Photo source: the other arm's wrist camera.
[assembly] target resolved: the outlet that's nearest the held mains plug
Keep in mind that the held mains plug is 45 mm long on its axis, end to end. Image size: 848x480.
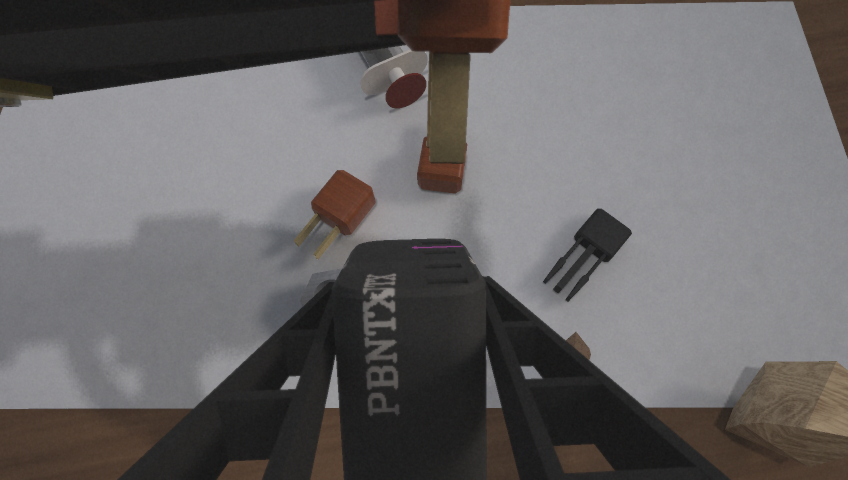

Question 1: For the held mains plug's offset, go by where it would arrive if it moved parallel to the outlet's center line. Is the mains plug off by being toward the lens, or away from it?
Toward the lens, 5.6 mm.
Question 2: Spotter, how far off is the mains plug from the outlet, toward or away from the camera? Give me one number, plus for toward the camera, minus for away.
+5.6 mm
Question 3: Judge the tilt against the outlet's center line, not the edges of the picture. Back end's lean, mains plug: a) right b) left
a
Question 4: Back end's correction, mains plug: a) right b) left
b
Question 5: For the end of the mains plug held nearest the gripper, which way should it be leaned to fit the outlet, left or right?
left
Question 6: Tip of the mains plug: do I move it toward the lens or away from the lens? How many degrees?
Toward the lens, 11°
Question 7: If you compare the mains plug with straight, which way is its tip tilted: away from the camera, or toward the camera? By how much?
Away from the camera, 11 degrees
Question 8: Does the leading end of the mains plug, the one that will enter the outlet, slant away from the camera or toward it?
away
